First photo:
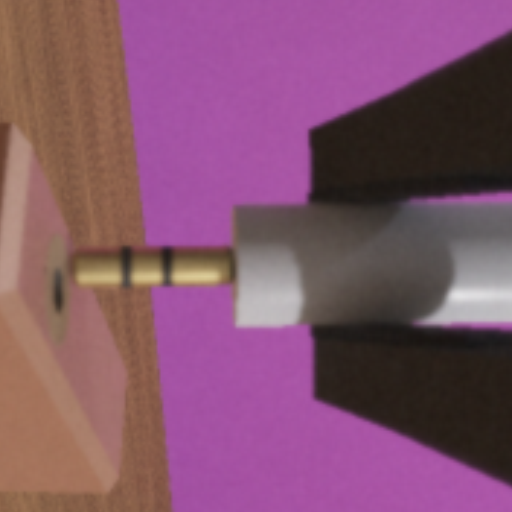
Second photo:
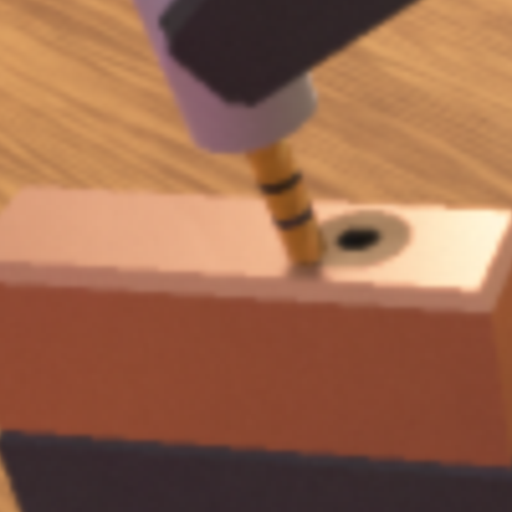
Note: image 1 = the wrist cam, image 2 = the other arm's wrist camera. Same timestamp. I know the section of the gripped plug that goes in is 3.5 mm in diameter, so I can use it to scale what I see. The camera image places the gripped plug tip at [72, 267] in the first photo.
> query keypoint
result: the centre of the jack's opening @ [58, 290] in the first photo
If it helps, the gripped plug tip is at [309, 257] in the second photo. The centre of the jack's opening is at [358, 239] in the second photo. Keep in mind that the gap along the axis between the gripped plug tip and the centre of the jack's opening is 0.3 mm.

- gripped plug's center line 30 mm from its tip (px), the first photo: [415, 262]
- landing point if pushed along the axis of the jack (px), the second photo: [310, 260]
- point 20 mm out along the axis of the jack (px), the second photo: [319, 28]

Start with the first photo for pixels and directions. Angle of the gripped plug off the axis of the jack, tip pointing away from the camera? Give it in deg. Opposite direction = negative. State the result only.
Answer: -8.2

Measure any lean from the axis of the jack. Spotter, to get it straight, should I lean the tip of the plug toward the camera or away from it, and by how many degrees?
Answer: Away from the camera, 8.2°

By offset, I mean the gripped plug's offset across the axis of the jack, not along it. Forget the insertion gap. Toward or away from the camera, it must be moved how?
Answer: Toward the camera
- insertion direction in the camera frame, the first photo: [-0.96, 0.01, 0.27]
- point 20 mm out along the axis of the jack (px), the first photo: [299, 286]
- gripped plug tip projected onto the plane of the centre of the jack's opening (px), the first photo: [69, 267]
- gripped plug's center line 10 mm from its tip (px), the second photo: [271, 159]

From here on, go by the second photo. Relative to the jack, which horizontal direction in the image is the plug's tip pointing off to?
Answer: Right

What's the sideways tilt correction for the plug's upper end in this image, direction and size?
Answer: Right, 8.2°
